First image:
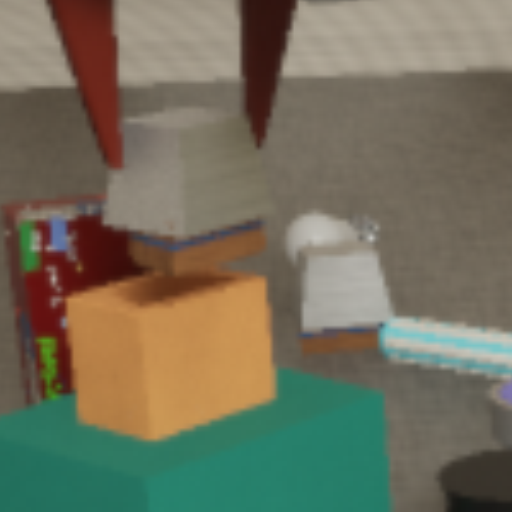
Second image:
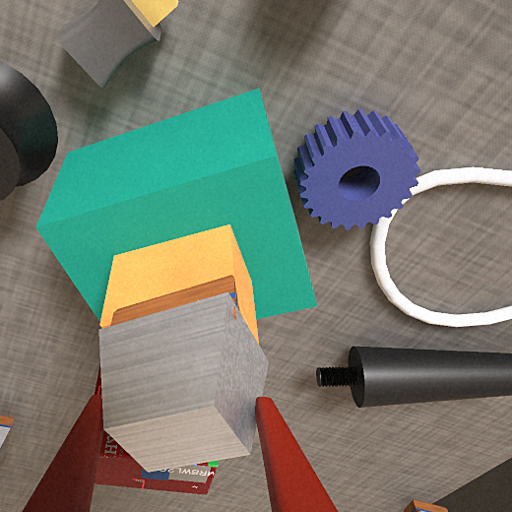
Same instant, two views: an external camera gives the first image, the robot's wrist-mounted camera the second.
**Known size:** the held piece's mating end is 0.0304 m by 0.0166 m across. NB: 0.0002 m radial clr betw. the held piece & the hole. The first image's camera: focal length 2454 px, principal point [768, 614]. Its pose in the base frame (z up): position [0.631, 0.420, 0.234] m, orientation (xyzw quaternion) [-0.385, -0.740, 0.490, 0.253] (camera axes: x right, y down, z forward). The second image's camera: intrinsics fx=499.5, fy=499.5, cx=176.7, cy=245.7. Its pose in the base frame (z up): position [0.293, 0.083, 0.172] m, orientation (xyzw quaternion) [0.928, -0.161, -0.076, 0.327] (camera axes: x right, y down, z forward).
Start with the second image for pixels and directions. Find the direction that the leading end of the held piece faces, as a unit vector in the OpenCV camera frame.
[0.07, -0.64, 0.77]

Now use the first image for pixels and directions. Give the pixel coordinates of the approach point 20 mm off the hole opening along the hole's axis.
[157, 203]

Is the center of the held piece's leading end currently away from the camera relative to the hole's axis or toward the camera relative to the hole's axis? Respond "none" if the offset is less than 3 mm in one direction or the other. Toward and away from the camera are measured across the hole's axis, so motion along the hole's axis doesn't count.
toward

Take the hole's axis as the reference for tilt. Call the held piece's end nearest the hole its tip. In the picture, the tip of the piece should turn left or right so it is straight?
right

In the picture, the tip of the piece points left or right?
left

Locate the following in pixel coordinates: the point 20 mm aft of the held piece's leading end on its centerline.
[187, 171]

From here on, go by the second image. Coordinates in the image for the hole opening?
[181, 340]

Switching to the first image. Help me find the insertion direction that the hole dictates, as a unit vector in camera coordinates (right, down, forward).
[0.00, 0.92, 0.39]

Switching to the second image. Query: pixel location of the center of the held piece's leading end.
[187, 314]

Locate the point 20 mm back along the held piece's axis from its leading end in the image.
[182, 387]

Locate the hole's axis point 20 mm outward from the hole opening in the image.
[178, 401]

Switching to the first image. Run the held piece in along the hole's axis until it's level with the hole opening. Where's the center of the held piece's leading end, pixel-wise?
[197, 310]

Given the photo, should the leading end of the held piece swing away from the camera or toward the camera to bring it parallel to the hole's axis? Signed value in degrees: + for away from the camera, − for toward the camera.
1

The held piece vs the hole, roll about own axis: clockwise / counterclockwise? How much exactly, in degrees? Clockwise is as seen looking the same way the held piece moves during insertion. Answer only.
6 degrees counterclockwise

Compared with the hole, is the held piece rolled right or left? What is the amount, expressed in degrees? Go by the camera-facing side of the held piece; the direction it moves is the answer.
6 degrees right

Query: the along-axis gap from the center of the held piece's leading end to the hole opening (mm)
11.8

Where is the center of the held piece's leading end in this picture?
[193, 259]

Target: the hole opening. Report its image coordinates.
[166, 286]

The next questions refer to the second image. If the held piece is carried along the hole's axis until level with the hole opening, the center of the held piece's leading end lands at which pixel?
[188, 280]

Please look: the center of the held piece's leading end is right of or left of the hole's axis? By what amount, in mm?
1.3 mm right

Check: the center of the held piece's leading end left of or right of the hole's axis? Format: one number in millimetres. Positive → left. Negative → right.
-1.3
